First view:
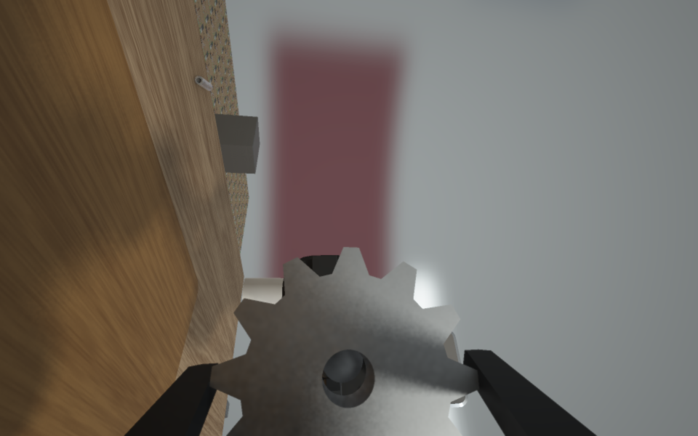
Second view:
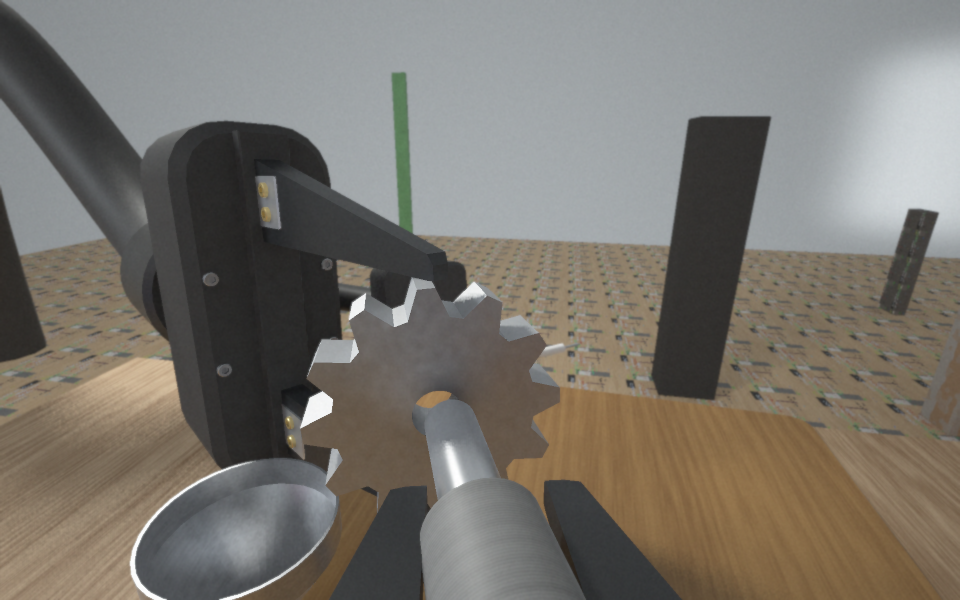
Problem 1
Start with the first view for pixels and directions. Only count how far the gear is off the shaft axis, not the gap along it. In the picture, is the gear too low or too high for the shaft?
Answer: It's too low in the picture.
